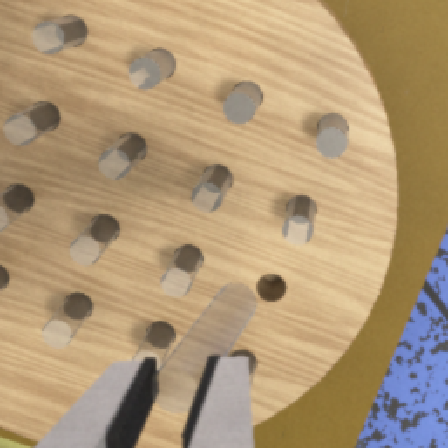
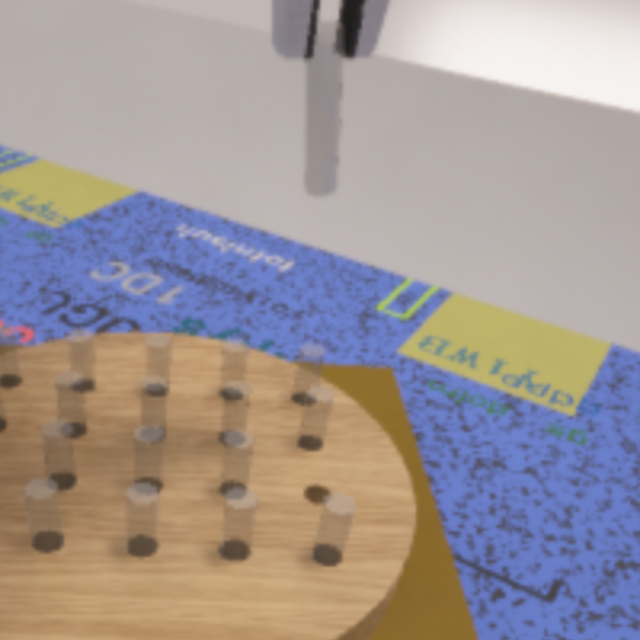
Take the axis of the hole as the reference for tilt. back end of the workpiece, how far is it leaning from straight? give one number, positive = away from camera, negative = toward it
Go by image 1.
+5°
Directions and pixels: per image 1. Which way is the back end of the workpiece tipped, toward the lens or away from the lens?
Away from the lens
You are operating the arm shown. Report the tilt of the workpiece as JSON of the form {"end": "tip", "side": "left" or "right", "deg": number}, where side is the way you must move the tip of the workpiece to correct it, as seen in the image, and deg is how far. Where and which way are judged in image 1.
{"end": "tip", "side": "left", "deg": 9}
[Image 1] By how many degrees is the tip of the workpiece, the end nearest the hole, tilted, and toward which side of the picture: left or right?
9° to the right
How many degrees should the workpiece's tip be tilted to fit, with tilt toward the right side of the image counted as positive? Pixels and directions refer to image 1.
-9°
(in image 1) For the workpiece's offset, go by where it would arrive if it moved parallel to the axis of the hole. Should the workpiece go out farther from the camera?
Yes
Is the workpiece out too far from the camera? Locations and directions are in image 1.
No
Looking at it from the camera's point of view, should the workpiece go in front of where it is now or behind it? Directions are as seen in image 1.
behind
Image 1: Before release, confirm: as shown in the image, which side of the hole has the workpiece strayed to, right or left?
Left
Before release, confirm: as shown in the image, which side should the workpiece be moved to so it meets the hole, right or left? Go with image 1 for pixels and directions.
Right
